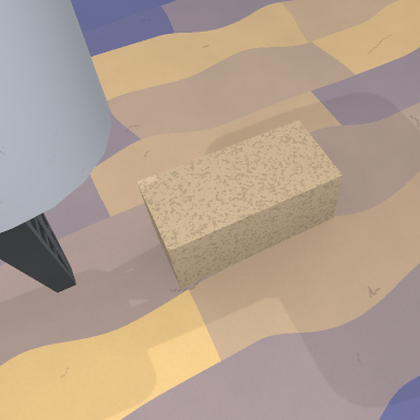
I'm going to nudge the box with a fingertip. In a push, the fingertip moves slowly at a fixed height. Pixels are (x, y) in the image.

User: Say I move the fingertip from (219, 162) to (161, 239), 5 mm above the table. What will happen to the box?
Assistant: It slides, and turns counterclockwise by about 25° (seen from above).
